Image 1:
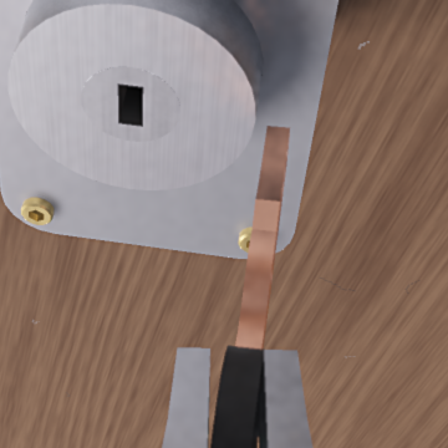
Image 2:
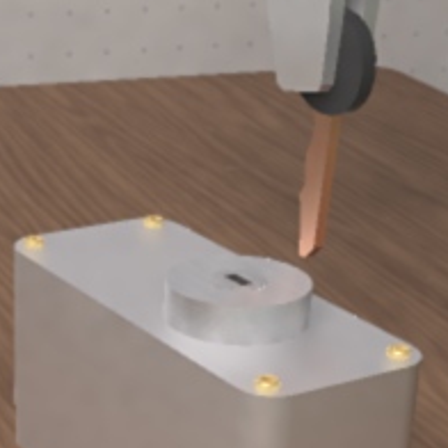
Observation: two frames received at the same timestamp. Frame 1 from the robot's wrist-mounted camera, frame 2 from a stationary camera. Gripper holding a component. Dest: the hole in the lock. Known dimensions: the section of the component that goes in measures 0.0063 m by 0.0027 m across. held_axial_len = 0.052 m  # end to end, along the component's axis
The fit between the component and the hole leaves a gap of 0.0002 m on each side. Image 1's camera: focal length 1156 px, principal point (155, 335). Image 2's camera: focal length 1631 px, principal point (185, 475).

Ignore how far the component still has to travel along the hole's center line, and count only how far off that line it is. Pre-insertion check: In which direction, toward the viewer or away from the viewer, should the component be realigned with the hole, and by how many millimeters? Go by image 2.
Toward the viewer, 11.9 mm

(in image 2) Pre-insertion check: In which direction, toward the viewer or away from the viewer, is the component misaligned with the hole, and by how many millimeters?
Away from the viewer, 11.9 mm

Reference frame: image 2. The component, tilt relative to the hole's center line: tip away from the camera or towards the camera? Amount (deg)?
4 degrees away

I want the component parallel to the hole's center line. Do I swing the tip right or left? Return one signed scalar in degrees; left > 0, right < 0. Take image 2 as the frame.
-3
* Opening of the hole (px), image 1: (130, 105)
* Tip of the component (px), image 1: (278, 131)
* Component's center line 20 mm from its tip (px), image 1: (259, 272)
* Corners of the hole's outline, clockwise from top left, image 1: (117, 83), (143, 86), (142, 126), (118, 123)
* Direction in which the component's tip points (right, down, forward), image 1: [0.16, -0.86, 0.49]
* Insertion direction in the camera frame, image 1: [0.16, -0.81, 0.56]
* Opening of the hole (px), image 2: (238, 279)
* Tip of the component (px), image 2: (306, 254)
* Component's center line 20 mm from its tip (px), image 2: (318, 165)
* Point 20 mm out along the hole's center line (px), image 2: (244, 185)
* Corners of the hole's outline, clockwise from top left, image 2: (223, 276), (235, 273), (254, 283), (241, 286)
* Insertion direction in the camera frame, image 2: [-0.04, 0.89, 0.45]
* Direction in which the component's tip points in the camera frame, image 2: [-0.09, 0.85, 0.51]
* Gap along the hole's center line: 2.2 mm
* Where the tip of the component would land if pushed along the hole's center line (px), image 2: (305, 264)
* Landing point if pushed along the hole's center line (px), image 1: (280, 118)

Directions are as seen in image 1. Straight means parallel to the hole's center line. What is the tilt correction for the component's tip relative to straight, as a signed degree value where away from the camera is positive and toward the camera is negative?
+5°

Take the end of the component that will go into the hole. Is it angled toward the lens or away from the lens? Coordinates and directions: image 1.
Toward the lens
